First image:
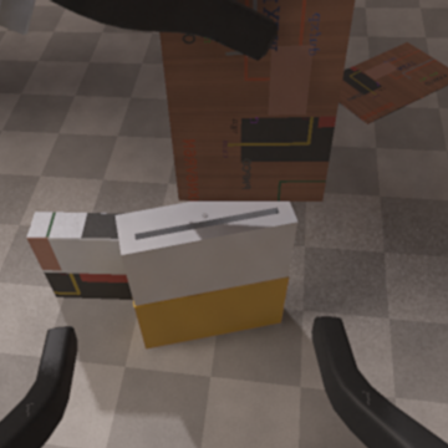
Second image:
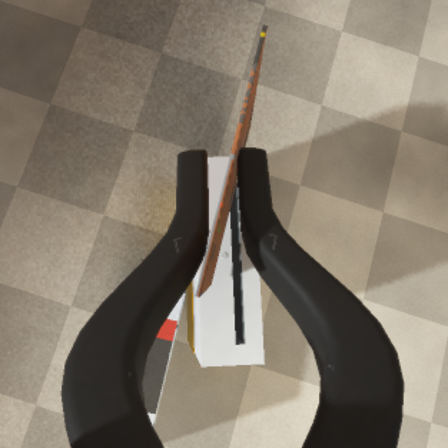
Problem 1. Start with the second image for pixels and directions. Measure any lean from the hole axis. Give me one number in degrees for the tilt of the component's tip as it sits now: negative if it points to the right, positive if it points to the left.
-6.7°

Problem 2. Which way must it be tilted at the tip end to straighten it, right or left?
left

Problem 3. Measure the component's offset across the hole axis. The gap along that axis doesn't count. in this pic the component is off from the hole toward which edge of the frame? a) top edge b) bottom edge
a

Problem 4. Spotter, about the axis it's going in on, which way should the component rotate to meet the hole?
Counterclockwise

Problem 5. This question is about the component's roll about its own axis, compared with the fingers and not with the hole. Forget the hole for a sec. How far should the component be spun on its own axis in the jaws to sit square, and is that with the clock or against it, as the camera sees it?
16.3 degrees against the clock

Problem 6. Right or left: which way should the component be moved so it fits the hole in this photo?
right

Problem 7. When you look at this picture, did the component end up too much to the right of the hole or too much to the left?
left

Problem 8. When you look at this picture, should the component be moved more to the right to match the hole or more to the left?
right
